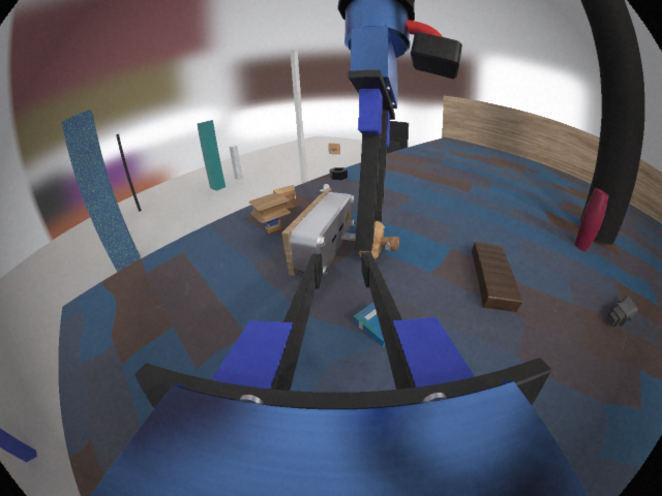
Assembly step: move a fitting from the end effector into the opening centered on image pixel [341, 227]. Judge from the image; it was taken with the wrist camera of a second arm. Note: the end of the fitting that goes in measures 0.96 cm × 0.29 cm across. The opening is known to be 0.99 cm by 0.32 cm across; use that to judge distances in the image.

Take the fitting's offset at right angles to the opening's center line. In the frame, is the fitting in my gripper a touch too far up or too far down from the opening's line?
down
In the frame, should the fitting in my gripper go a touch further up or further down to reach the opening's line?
up
